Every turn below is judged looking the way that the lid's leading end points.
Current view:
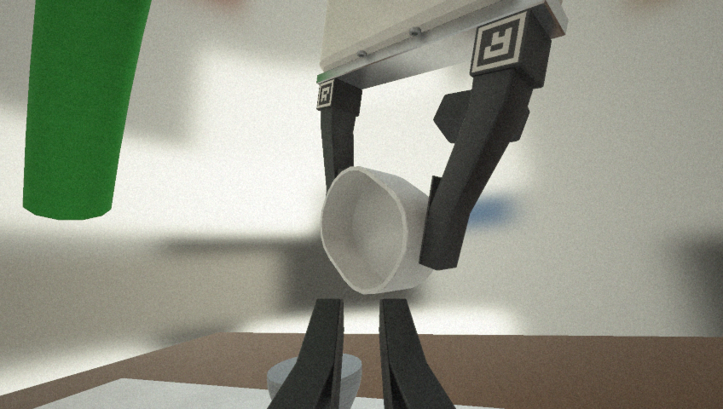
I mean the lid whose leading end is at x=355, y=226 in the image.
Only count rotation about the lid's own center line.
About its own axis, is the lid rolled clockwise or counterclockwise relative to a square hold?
counterclockwise
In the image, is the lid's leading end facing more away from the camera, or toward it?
toward
